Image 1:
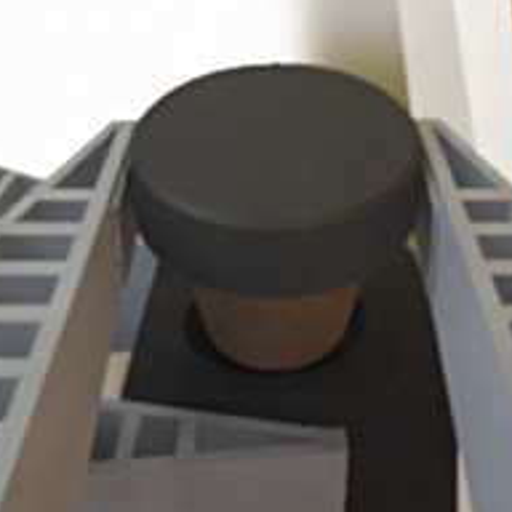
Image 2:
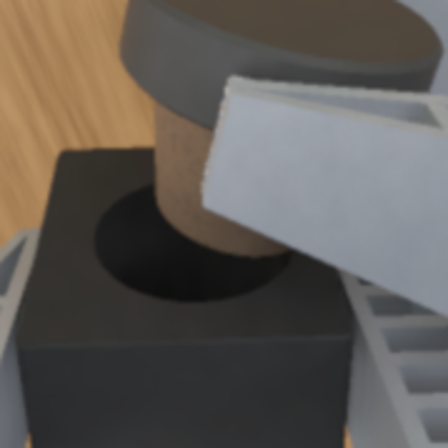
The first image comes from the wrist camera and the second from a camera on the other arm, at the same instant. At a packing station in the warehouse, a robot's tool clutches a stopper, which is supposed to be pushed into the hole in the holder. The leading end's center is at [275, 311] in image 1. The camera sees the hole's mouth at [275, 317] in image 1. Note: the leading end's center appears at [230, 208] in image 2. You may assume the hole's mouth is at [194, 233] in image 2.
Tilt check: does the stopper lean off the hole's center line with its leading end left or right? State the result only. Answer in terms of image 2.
Left

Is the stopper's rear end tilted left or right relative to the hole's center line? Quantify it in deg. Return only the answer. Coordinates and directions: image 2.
Right, 13°

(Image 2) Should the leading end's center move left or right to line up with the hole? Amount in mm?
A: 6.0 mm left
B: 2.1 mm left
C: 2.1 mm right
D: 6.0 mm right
A

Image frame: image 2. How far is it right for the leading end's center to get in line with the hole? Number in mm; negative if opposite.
-6.0

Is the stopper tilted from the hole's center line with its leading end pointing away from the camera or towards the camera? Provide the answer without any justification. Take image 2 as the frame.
Towards

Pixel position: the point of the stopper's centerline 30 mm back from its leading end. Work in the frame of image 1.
[275, 165]

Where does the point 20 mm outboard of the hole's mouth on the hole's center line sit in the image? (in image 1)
[272, 212]

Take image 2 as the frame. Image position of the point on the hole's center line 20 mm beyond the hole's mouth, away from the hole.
[192, 127]

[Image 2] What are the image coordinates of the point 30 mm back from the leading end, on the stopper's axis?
[276, 40]

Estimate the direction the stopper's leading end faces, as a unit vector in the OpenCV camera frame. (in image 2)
[-0.20, 0.90, 0.38]

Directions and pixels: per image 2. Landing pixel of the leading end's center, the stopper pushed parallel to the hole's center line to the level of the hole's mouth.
[230, 231]

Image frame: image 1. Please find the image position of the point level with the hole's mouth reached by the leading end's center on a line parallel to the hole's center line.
[276, 336]

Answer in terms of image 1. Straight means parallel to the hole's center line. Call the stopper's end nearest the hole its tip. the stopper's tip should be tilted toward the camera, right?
yes
